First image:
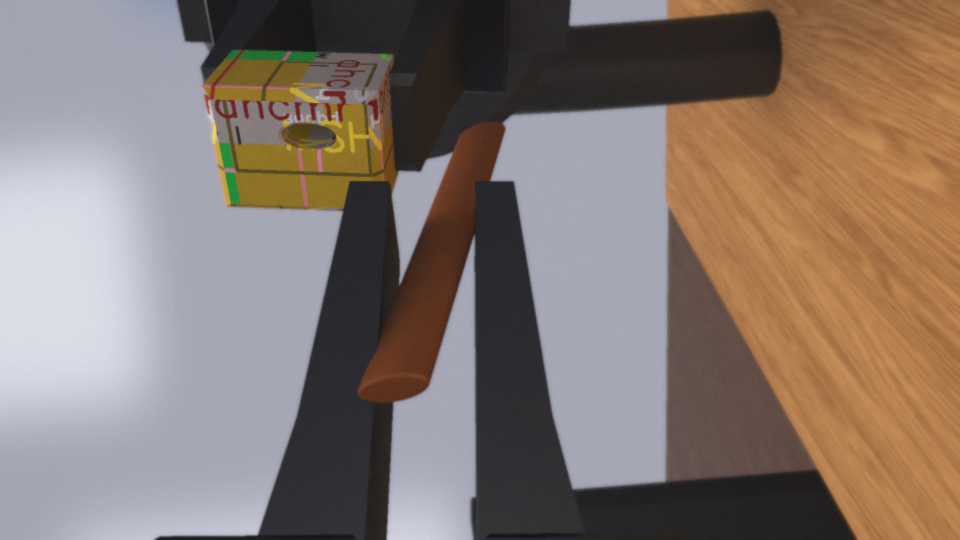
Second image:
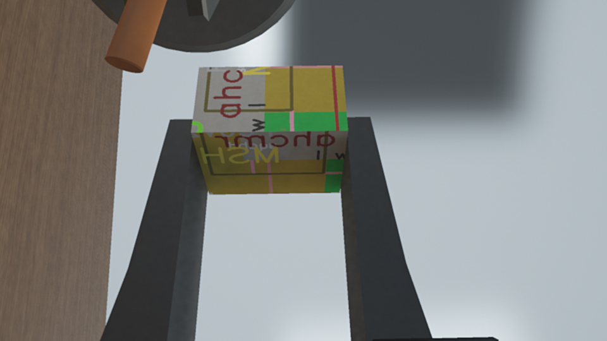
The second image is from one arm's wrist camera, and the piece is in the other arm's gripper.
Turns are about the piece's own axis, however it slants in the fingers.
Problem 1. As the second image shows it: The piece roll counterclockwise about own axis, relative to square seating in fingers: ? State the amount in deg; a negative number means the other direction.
-24.1

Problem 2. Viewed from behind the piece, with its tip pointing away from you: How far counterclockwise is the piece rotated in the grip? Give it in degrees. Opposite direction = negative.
24.1

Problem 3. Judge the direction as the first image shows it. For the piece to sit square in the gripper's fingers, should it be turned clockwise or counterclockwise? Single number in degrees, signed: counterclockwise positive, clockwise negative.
-24.1

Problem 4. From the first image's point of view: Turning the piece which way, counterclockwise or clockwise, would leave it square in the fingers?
clockwise
